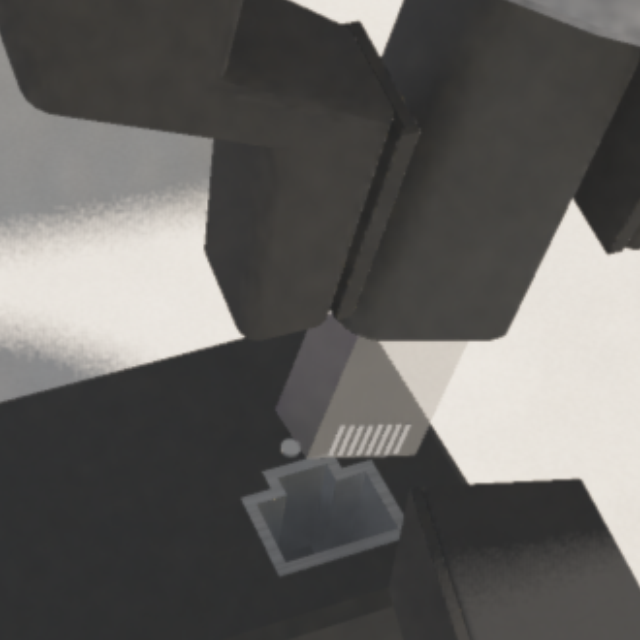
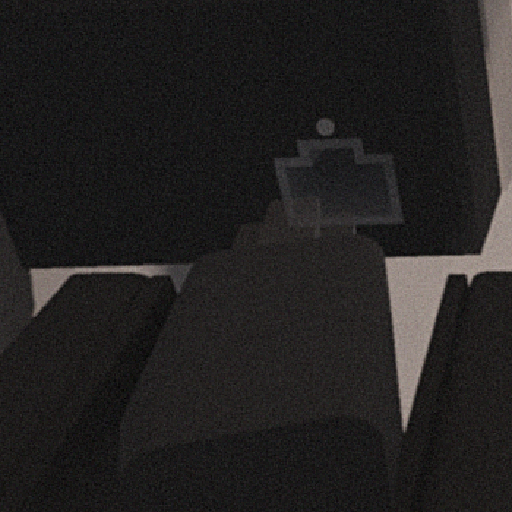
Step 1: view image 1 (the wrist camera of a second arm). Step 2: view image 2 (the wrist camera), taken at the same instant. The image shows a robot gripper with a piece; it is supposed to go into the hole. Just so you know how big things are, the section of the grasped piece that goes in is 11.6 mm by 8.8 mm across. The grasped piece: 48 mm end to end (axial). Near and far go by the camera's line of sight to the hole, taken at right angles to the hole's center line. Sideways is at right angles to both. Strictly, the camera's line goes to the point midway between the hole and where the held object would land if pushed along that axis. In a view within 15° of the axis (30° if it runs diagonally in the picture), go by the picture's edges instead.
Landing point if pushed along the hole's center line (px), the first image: (326, 516)
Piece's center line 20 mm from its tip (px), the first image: (422, 255)

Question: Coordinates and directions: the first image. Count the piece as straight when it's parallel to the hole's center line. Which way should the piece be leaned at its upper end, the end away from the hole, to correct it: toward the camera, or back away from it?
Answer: Toward the camera
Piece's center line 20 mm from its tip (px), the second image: (290, 321)
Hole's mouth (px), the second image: (339, 191)
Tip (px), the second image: (301, 246)
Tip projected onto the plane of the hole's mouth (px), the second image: (339, 191)

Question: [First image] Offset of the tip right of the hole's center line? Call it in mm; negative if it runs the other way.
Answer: 0

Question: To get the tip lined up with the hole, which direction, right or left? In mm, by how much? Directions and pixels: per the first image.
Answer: 0 mm
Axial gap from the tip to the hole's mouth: 13 mm

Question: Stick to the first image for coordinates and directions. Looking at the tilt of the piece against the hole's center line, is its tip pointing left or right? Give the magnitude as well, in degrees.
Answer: Left, 9 degrees

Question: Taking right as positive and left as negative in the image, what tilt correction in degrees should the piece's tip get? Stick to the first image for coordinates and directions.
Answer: 9°
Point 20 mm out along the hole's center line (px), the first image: (353, 389)
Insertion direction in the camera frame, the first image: [0.00, 0.71, 0.70]

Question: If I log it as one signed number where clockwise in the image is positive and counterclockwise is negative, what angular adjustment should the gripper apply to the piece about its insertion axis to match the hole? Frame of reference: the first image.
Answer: -2°

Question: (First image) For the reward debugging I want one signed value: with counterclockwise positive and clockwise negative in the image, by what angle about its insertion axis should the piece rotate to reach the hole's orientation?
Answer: 2°
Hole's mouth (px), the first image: (326, 516)

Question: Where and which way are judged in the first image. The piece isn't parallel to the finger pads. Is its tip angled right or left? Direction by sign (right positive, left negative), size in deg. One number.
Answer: -18
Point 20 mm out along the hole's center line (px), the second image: (279, 279)
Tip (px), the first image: (344, 434)

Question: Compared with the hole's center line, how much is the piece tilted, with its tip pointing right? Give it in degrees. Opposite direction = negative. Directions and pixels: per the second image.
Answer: -8
